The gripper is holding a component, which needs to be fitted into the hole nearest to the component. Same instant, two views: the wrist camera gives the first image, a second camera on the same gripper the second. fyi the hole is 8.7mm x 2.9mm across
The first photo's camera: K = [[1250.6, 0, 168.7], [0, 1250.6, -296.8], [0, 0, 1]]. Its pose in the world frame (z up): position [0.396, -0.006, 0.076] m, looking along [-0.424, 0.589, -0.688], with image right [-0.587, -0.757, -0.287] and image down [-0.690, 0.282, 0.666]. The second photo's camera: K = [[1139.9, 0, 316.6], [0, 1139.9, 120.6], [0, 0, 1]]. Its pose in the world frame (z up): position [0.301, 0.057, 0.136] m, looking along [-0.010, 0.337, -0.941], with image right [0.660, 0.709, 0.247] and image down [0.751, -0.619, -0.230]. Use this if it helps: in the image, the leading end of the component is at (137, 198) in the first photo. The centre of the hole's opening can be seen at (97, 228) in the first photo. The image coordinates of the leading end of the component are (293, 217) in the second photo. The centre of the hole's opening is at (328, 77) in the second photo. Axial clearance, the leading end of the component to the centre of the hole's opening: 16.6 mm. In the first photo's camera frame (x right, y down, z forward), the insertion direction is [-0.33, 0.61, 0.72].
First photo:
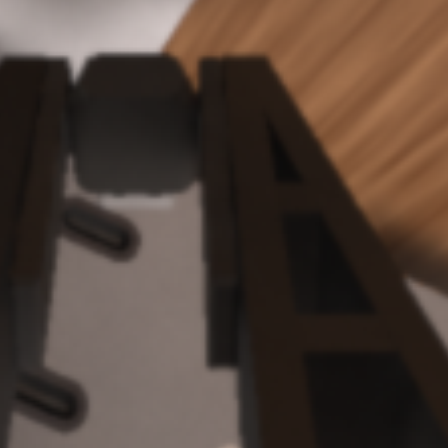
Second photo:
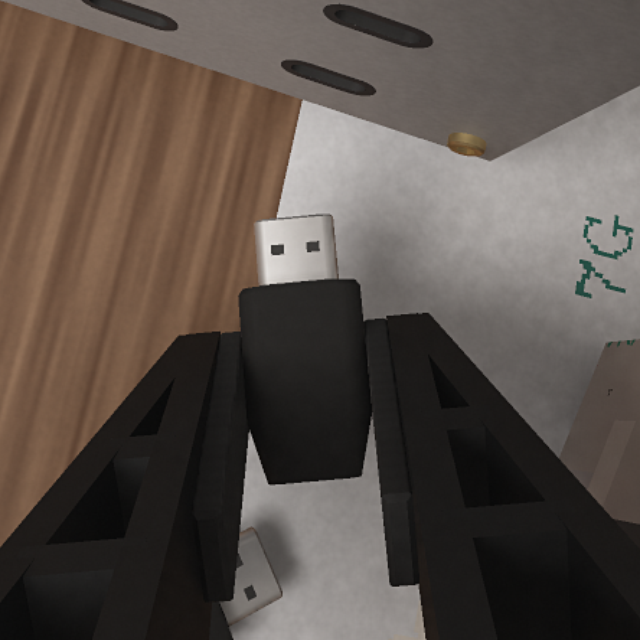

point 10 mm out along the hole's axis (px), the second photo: (305, 162)
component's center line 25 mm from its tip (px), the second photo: (314, 466)
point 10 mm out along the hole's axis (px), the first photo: (122, 201)
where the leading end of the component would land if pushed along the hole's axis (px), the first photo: (92, 244)

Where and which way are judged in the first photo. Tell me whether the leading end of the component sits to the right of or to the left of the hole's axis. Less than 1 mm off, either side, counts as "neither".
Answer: neither

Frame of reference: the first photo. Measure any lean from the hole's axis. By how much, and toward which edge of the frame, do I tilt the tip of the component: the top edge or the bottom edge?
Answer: 5° toward the top edge

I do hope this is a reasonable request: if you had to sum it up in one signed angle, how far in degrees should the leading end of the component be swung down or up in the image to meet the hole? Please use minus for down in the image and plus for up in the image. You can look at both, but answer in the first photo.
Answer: +5°

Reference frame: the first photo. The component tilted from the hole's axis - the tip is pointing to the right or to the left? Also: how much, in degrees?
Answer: right, 19°

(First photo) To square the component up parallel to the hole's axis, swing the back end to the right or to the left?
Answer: right

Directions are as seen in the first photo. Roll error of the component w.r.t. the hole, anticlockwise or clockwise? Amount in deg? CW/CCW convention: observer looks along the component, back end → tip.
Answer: anticlockwise, 17°

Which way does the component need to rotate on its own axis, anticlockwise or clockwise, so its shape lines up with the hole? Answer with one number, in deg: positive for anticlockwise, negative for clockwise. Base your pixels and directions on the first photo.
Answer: -17

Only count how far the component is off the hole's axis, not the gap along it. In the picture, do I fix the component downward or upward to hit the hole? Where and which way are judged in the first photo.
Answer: Fix it upward in the picture.

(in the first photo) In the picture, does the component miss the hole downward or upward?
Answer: It misses downward in the picture.
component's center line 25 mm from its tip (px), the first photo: (132, 81)
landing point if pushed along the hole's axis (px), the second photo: (332, 73)
